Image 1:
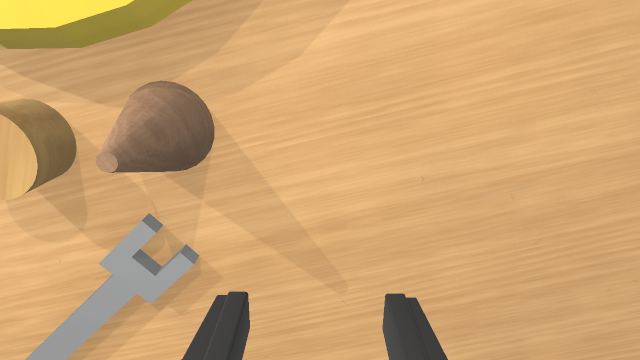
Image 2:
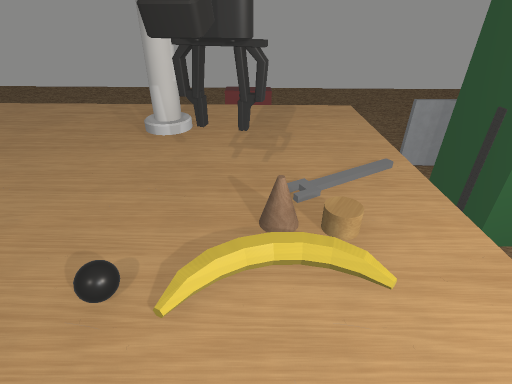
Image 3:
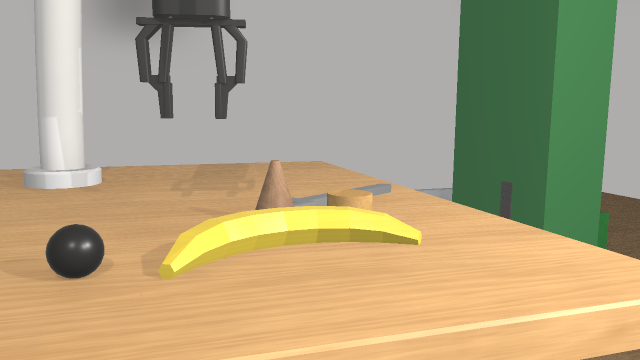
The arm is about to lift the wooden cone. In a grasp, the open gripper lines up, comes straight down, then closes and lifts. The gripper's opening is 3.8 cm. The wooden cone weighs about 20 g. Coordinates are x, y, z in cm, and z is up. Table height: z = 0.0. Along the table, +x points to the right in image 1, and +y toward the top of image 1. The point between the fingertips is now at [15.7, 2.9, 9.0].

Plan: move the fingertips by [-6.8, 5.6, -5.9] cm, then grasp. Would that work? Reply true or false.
false

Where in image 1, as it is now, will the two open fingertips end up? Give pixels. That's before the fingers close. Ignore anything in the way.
[88, 86] and [188, 87]

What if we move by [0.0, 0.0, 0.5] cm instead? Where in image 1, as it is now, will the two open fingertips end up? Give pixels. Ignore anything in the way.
[246, 321] and [386, 323]
